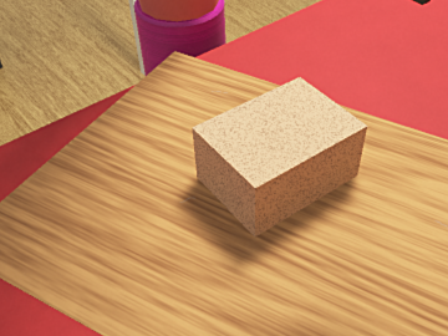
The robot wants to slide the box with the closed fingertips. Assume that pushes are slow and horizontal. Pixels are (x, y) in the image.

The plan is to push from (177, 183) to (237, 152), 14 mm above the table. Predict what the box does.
It slides, and turns clockwise by about 15° (seen from above).
